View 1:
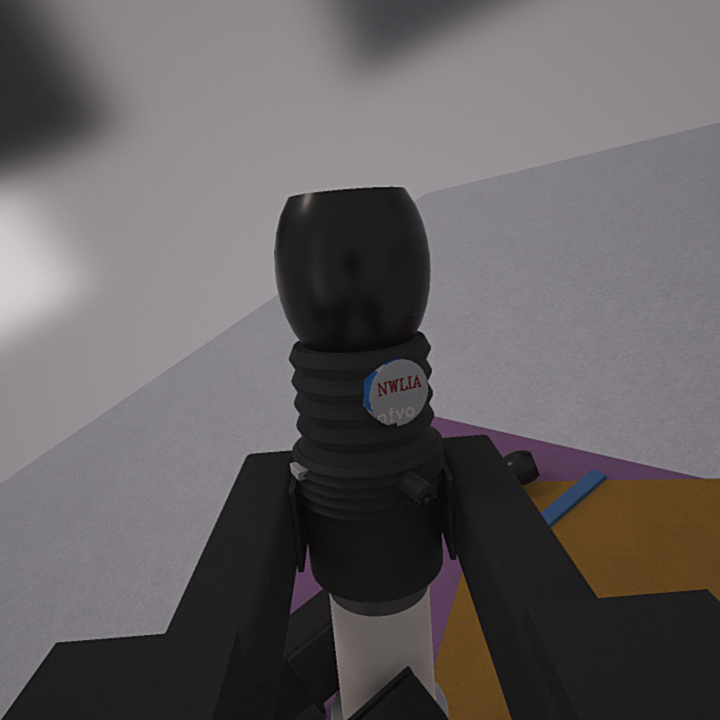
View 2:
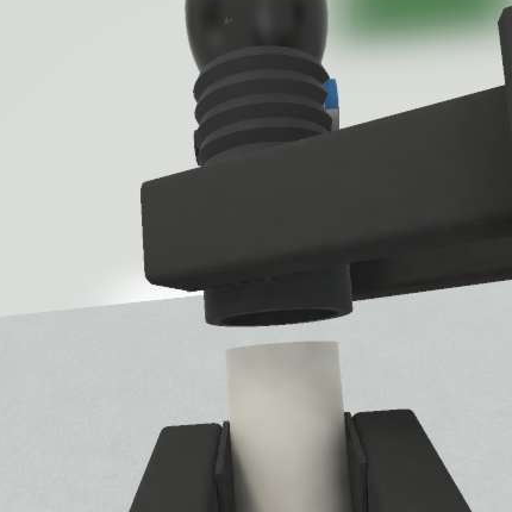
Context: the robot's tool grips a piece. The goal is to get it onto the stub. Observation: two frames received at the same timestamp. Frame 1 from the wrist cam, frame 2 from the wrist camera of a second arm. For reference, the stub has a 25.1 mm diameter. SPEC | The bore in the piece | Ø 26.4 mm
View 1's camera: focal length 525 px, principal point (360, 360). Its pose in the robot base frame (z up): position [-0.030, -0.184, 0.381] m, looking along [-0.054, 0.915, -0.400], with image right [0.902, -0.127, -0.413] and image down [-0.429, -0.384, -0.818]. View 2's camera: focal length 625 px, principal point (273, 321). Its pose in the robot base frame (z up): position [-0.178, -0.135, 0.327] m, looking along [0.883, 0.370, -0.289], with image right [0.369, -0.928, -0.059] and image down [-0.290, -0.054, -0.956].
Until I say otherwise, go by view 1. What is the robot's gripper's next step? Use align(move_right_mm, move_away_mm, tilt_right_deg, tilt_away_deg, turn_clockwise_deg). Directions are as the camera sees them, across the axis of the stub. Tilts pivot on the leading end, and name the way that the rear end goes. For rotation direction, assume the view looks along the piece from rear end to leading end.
align(0.0, 0.0, 0, 0, 0)
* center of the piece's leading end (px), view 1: (376, 558)
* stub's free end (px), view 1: (378, 580)
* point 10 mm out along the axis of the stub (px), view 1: (375, 545)
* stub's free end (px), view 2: (281, 346)
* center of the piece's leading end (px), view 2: (279, 317)
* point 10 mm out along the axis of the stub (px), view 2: (278, 302)
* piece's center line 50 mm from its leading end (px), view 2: (263, 103)
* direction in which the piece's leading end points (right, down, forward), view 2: [0.07, 0.99, -0.11]
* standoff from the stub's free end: 6 mm
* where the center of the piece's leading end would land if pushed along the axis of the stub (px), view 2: (281, 346)
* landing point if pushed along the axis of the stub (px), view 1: (378, 580)
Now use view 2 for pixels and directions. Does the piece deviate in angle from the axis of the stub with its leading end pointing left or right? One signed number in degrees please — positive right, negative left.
0.0
